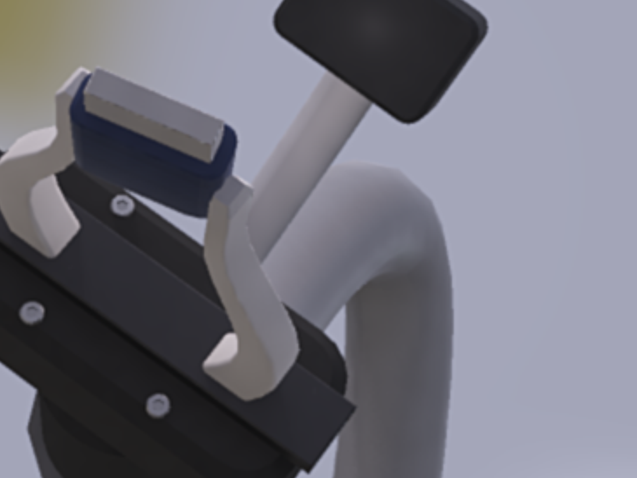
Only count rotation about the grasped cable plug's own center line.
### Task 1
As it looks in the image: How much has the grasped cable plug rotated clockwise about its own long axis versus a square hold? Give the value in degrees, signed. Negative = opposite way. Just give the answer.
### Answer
-13
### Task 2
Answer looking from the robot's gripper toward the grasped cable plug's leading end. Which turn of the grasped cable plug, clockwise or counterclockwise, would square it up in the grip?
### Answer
Counterclockwise
